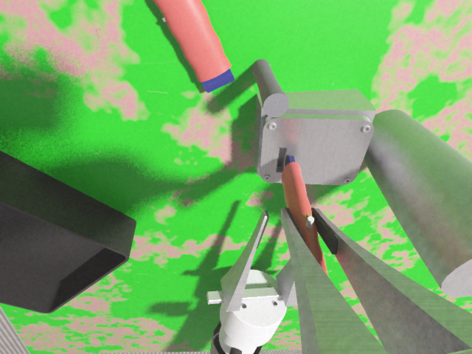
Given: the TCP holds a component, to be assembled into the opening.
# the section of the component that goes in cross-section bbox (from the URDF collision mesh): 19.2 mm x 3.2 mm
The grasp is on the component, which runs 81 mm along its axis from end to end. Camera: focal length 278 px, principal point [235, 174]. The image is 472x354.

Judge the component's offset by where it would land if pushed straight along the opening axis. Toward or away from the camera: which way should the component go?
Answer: Toward the camera
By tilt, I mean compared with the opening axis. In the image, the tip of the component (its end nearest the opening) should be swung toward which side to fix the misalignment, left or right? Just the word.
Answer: right
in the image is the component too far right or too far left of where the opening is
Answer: too far right
